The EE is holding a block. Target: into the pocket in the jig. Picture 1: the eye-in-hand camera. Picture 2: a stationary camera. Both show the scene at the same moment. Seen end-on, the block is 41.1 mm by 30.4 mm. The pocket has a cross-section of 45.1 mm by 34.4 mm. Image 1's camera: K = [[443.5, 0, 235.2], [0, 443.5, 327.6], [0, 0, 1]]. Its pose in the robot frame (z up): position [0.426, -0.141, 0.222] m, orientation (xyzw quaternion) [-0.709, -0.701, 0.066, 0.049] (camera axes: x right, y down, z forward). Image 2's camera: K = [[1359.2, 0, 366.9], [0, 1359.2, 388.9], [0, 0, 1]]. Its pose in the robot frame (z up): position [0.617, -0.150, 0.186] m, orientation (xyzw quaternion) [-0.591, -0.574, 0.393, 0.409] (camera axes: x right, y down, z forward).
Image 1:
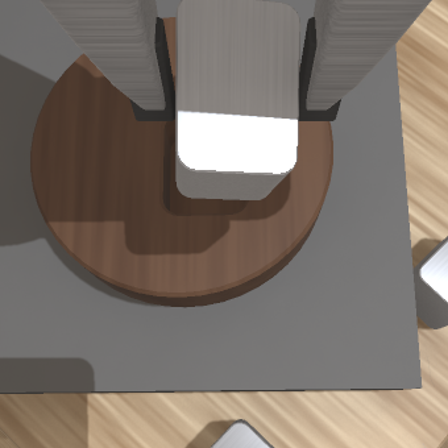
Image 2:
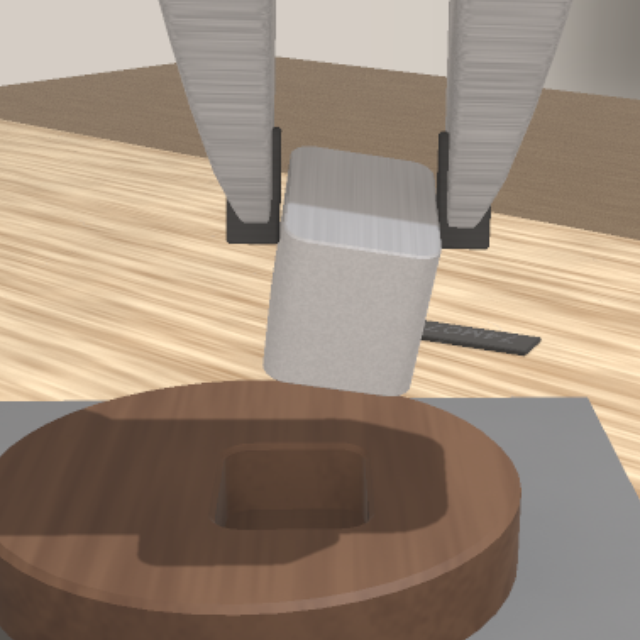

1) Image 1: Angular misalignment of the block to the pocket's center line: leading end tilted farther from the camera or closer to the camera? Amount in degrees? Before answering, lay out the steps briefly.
Leading end at [224, 133]
30 mm back along its center line: [237, 91]
If it were straight, that would be at [218, 61]
The difference has a component of 28.4 px closer to the camera
At about 3.58 px/mm, that's 28.4 / 3.58 = 7.9 mm
Its rear end leans asin(7.9 / 30) = 15° that way, so its leading end points farther from the camera
Answer: Farther, 15°
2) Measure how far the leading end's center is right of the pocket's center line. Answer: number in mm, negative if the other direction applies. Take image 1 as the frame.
8.5
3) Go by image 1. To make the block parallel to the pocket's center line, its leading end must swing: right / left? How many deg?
Right, 7°
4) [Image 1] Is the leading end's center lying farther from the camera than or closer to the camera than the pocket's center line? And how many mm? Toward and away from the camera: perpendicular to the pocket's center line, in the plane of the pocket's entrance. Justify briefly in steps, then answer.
Image 1: leading end at [224, 133], pocket at [204, 161]
Image 2: leading end at [337, 335], pocket at [293, 483]
Let g be the gap along the axis, d the offset away from image 1's camera, and s the offset to the right in image 1
s ≈ 8.5 mm
In image 1 it looks 7.0 mm out along the axis: 0.51 g + 0.86 d - 0.04 s = 7.0
In image 2 it looks 31.3 mm out along the axis: 0.91 g + 0.42 d + 0.04 s = 31.3
Solving: g = 41.4 mm, d = -16.0 mm
Answer: Closer, 16.0 mm
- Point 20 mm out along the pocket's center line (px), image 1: [199, 132]
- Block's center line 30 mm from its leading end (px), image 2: [360, 211]
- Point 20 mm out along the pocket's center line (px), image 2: [291, 403]
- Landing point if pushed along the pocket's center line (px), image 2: [338, 510]
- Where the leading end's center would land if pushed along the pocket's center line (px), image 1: [229, 193]
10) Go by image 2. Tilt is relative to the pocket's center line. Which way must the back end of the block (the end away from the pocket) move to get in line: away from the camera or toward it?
Away from the camera
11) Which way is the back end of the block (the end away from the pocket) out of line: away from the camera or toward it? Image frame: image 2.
Toward it
